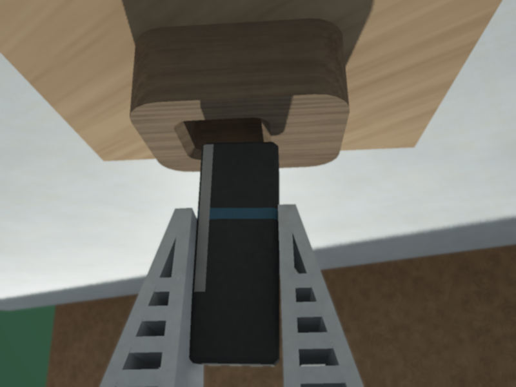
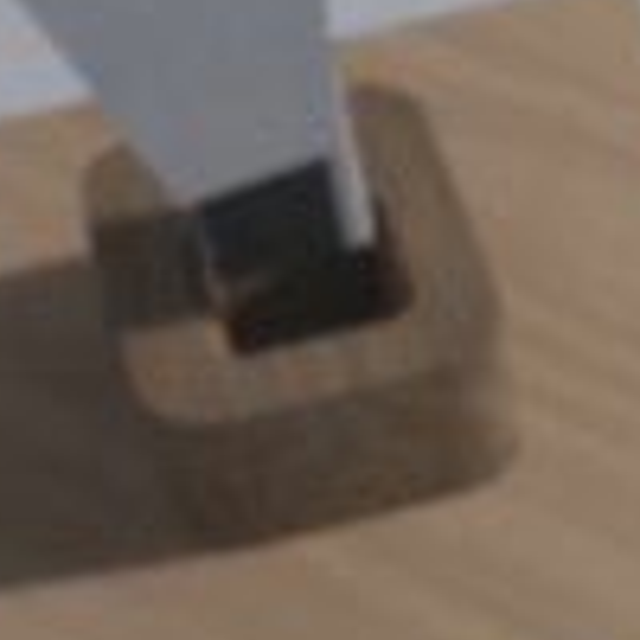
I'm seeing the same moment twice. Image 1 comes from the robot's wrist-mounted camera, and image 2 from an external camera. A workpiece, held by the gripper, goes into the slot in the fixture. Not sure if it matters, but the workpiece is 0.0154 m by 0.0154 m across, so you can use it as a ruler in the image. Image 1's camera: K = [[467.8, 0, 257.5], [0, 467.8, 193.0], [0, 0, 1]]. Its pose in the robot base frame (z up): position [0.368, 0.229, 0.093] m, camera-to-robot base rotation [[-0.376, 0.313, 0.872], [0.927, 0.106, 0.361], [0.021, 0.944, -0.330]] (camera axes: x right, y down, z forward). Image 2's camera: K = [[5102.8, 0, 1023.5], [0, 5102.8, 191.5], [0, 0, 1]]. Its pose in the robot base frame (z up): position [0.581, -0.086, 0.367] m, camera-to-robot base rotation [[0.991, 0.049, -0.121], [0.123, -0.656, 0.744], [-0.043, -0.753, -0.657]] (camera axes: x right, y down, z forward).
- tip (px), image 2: (278, 216)
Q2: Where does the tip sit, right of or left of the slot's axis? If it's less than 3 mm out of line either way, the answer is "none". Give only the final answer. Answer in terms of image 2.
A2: none
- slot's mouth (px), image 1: (225, 140)
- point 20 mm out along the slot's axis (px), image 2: (267, 111)
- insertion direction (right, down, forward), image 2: [0.04, 0.75, 0.66]
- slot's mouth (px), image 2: (297, 273)
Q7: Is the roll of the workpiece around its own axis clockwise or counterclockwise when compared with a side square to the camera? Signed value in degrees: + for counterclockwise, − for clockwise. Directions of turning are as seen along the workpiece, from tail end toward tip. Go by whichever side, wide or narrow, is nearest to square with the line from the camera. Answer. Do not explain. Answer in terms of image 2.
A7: +3
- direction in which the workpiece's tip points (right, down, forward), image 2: [0.07, 0.72, 0.69]
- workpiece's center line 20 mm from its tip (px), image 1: (240, 248)
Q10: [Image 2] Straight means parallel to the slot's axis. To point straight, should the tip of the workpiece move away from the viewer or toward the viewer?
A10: toward
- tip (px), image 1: (242, 156)
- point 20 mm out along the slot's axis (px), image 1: (225, 230)
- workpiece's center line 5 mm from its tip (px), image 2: (269, 178)
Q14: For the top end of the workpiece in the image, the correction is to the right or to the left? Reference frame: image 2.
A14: right
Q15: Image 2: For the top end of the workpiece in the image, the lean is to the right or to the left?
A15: left
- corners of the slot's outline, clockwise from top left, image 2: (195, 240), (361, 199), (400, 305), (230, 348)
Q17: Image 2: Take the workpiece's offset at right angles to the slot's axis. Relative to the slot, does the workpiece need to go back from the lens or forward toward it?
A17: Forward toward the lens, 3.7 mm.
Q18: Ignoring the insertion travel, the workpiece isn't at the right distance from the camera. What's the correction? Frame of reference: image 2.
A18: Bring it closer to the camera.
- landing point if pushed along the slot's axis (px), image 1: (242, 139)
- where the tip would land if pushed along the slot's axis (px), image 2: (284, 249)
